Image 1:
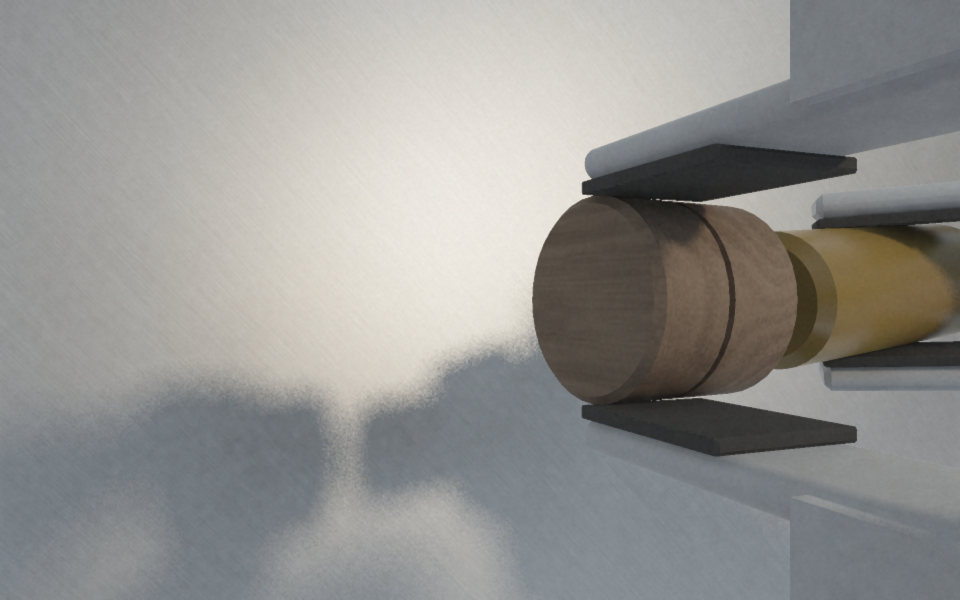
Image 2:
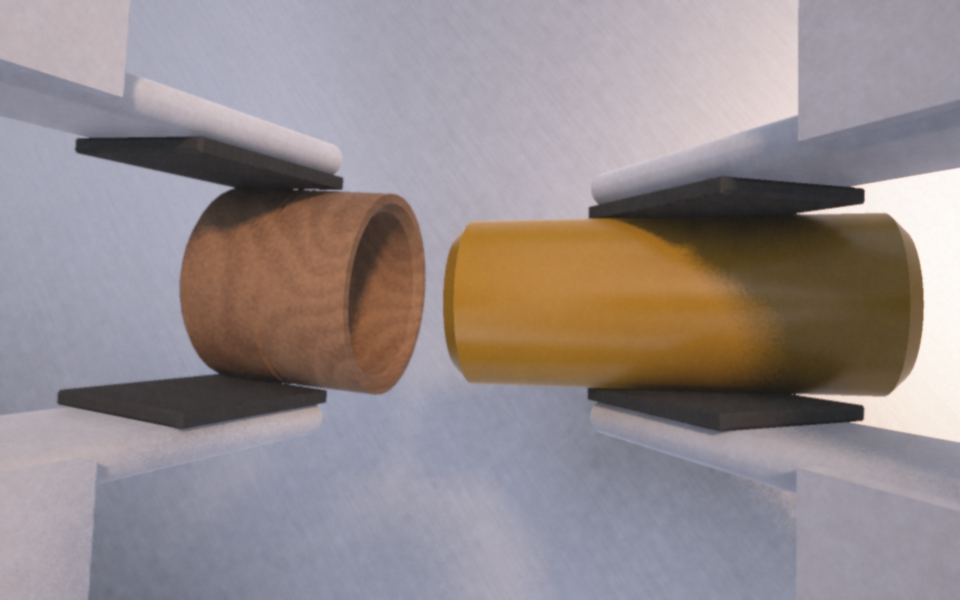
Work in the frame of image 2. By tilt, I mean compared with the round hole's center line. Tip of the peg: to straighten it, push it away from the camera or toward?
Away
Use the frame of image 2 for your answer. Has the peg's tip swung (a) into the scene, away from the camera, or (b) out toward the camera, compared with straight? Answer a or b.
b
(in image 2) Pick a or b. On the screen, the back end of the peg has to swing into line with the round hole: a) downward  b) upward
a
